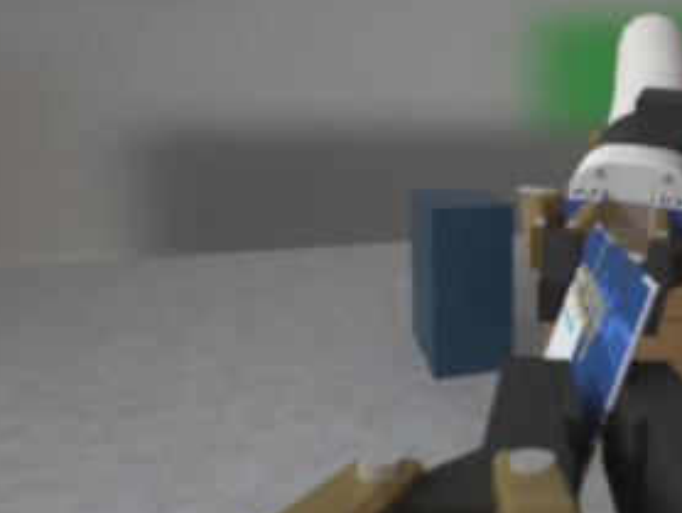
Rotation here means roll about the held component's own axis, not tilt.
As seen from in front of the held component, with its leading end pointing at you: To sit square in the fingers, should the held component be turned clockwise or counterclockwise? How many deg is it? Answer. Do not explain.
18° clockwise
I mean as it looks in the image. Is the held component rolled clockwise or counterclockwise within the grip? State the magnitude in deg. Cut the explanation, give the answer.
18° clockwise
